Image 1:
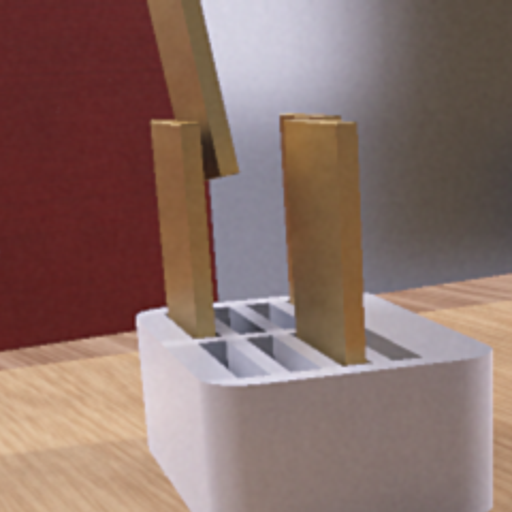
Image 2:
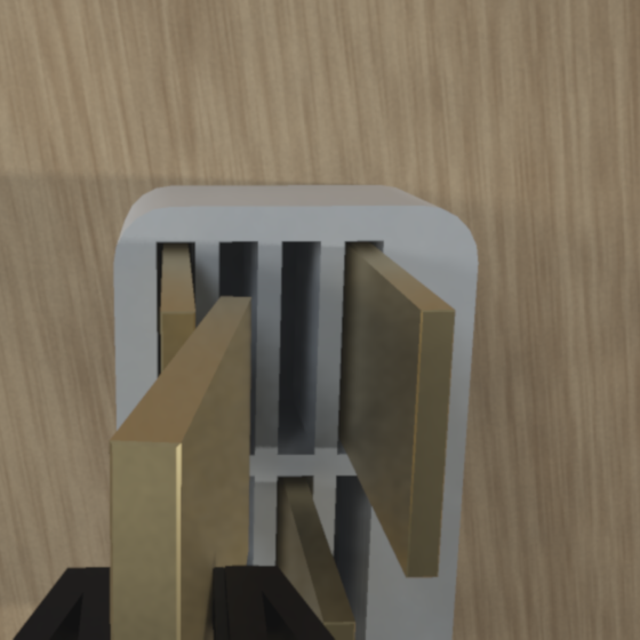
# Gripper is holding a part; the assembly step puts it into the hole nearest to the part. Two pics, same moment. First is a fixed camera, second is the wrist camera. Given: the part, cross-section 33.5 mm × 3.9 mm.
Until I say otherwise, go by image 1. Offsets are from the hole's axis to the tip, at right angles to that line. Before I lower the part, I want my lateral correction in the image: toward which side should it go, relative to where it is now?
The right.

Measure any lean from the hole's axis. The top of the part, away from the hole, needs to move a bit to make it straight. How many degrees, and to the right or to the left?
9.0° to the right

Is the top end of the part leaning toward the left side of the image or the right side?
Left side

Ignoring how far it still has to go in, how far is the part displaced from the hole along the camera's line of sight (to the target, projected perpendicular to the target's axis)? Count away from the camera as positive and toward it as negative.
-2 mm

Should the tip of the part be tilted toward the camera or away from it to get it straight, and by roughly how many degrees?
Away from the camera, 4.2°

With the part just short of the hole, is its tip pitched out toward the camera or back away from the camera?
Out toward the camera
